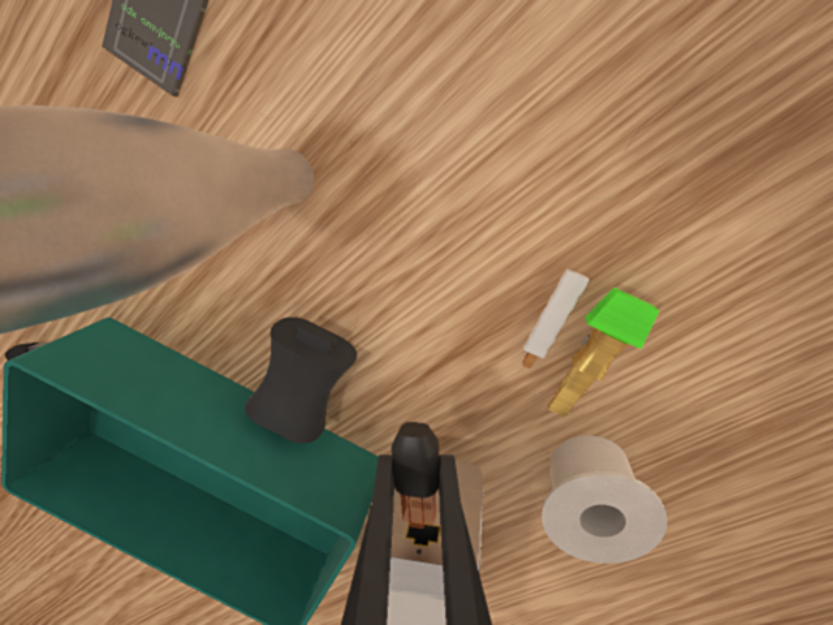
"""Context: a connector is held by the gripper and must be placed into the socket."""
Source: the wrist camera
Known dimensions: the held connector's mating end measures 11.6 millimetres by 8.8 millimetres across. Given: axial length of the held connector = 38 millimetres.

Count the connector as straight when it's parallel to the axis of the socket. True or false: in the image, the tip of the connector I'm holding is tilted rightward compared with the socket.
True

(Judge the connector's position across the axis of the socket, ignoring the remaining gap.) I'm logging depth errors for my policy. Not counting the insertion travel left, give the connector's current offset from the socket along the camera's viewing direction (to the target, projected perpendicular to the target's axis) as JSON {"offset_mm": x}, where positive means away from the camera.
{"offset_mm": -1.9}

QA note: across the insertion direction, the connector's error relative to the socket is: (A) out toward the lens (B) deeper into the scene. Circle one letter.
A

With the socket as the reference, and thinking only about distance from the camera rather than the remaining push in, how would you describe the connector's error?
Closer to the camera than the target

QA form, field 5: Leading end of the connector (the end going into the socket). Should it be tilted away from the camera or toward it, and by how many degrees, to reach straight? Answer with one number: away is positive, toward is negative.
3°

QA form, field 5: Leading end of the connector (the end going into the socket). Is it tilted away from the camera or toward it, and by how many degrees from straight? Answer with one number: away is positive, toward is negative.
-3°

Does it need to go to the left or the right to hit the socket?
right

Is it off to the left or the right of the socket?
left

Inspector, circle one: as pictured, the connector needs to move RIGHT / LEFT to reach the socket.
Right
